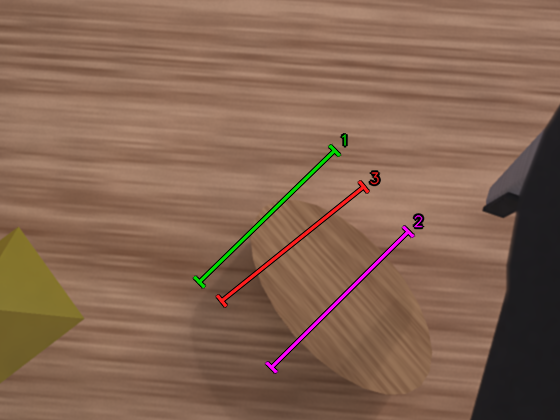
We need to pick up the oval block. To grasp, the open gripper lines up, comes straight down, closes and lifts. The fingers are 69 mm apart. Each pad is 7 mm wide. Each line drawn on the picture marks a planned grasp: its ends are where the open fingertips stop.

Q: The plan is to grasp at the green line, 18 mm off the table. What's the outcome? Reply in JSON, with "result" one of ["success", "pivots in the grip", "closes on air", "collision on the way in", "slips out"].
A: {"result": "slips out"}
